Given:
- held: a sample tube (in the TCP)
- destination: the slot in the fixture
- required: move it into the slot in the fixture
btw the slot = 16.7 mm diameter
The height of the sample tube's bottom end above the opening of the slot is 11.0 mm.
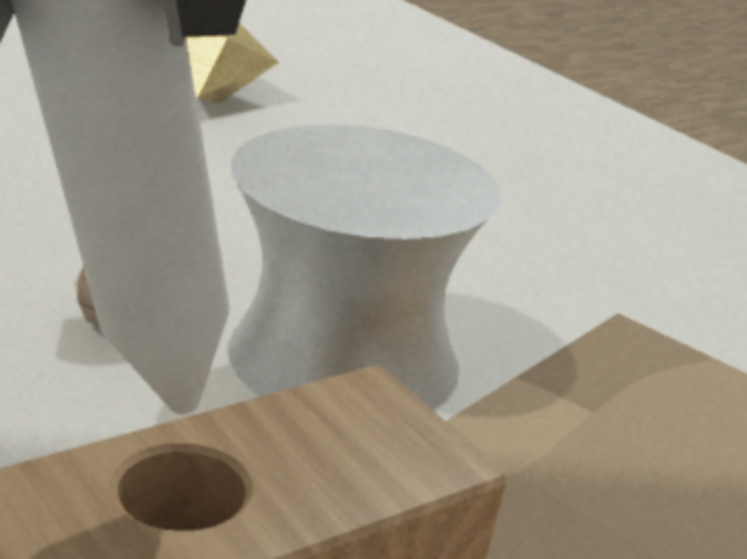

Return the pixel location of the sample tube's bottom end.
(184, 404)
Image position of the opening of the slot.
(182, 484)
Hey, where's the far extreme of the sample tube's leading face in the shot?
(184, 394)
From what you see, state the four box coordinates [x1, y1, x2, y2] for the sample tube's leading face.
[169, 394, 199, 414]
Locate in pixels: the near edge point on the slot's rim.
(182, 526)
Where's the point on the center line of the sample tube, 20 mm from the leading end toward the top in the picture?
(154, 264)
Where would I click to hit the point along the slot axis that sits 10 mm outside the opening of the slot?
(182, 421)
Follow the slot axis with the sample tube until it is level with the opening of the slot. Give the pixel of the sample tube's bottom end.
(183, 473)
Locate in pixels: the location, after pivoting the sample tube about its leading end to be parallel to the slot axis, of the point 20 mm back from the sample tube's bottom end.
(185, 255)
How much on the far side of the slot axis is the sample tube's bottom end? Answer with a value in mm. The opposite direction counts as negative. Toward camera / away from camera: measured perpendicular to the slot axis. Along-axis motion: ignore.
2.3
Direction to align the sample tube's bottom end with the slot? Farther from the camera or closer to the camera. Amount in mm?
2.3 mm closer
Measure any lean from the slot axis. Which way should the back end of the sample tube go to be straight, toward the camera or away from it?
Away from the camera, by 5°.
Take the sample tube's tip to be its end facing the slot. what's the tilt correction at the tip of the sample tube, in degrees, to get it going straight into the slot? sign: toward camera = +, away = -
+5°
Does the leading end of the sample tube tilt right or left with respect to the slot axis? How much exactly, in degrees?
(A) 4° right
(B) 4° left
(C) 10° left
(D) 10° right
D
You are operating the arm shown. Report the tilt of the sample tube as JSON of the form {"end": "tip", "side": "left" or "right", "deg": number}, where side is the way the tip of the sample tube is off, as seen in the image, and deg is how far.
{"end": "tip", "side": "right", "deg": 10}
